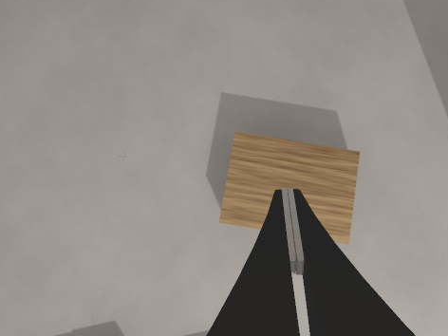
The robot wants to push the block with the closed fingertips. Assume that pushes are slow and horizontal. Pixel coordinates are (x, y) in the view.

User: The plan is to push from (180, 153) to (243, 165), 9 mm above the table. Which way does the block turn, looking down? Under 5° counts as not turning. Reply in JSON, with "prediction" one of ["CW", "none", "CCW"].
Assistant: {"prediction": "none"}
